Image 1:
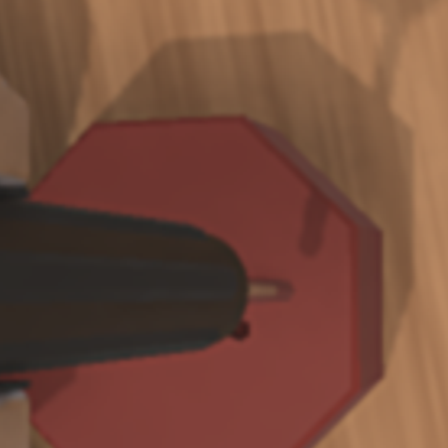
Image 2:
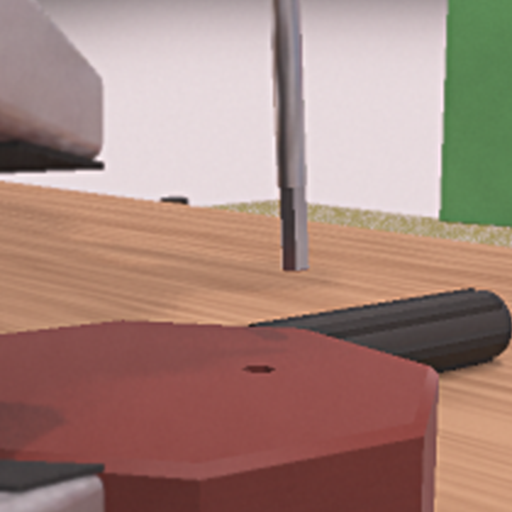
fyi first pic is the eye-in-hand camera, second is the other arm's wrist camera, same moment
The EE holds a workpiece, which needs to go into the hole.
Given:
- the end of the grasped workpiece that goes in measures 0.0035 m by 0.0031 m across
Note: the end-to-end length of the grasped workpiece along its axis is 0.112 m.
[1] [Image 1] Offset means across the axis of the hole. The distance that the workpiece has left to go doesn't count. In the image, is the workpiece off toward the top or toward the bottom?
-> Top
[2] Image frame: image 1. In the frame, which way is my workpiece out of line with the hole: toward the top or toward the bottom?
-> top
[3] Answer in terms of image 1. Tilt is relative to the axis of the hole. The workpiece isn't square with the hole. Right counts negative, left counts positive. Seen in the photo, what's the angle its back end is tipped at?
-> 3°
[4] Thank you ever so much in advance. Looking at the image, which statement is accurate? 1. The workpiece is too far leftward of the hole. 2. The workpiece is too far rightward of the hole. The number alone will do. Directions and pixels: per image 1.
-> 2
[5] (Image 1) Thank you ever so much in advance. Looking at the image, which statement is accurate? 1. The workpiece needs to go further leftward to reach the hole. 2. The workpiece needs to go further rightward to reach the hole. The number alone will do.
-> 1
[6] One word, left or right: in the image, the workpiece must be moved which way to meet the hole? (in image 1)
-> left
